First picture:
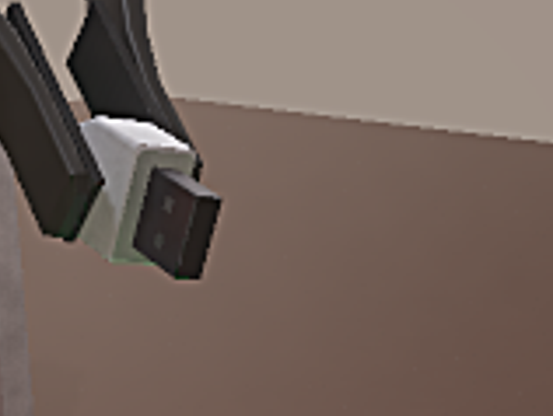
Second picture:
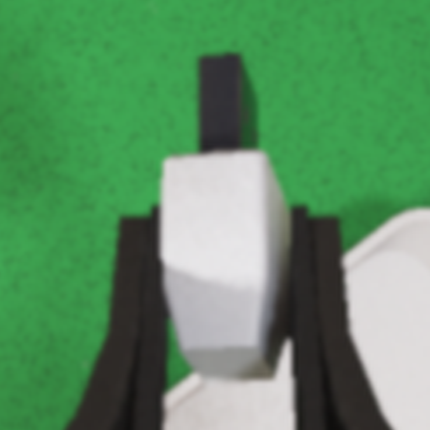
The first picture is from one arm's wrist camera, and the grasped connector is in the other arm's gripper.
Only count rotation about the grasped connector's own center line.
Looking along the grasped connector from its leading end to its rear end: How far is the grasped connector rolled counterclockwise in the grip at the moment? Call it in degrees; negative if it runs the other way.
-10

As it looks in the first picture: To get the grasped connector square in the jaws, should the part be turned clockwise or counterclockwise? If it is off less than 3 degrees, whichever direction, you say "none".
counterclockwise

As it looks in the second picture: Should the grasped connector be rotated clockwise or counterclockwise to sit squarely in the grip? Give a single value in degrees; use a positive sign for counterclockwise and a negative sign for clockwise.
-10

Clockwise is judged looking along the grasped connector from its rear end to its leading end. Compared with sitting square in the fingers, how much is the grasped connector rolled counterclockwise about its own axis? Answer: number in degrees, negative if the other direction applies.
10
